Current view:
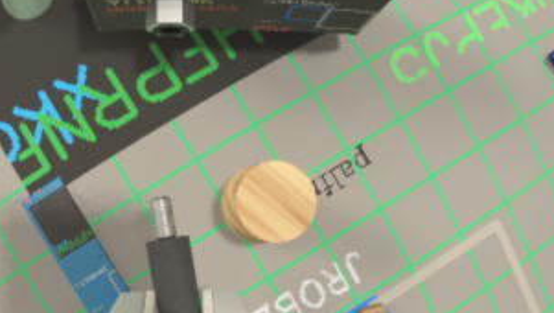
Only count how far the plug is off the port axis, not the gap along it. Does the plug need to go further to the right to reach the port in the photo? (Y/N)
Y

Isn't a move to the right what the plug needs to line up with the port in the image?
Yes

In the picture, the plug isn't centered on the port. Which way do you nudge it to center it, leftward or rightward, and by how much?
Rightward, 3.0 mm

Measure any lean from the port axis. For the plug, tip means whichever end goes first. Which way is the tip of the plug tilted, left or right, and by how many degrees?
Left, 9.5 degrees

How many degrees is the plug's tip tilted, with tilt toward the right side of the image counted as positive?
-9.5°
